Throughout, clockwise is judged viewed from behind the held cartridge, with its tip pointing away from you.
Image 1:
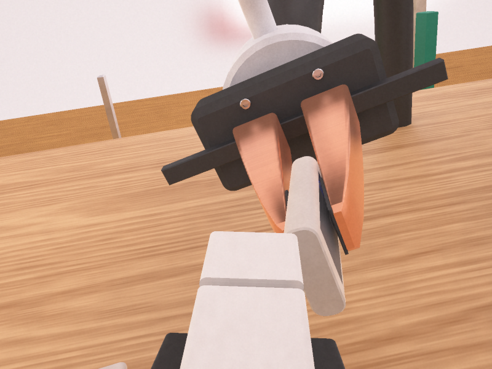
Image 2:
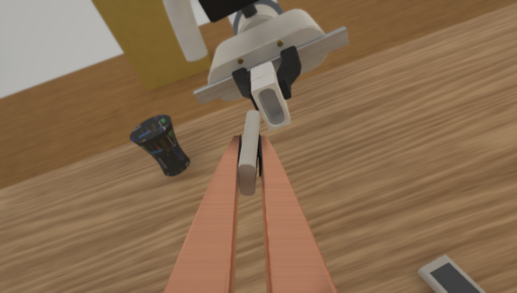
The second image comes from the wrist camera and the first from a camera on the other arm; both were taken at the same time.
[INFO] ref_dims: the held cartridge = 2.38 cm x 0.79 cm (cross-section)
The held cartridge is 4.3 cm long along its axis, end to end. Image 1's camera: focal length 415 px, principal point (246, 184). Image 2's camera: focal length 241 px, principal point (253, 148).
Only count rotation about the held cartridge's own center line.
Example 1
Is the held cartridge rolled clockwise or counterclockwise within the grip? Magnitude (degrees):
0 degrees
